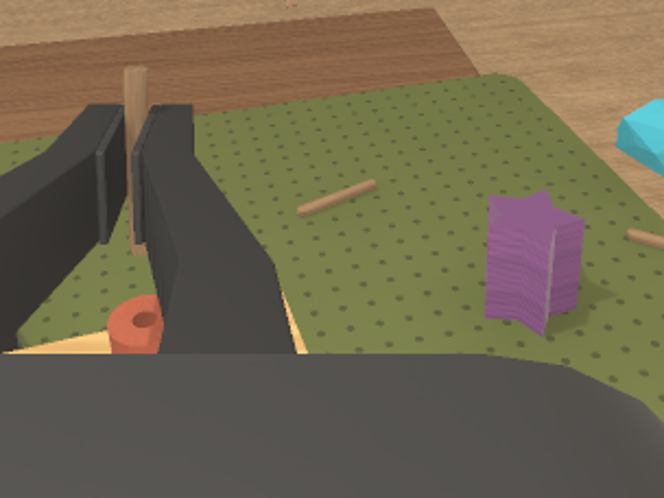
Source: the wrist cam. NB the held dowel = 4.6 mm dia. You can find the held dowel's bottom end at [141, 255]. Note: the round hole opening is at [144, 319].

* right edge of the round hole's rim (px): [156, 316]
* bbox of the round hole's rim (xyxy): [132, 311, 156, 328]
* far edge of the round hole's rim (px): [143, 311]
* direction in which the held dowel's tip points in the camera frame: [0.00, 0.97, 0.22]
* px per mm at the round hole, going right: 4.9
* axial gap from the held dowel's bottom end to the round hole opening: 16.9 mm
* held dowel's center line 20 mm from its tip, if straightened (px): [128, 169]

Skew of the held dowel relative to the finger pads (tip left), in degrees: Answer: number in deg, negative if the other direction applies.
0

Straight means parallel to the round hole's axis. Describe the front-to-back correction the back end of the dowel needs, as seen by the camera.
Leaning toward the camera

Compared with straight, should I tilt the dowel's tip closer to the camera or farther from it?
Farther from the camera.

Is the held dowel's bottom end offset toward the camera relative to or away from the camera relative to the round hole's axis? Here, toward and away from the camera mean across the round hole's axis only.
toward

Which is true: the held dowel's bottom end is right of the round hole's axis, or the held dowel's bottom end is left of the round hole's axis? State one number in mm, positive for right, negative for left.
1.4

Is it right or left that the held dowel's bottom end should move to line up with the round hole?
left

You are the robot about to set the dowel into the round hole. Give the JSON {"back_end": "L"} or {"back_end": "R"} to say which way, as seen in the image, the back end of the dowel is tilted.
{"back_end": "R"}
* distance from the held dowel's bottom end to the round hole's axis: 1.9 mm
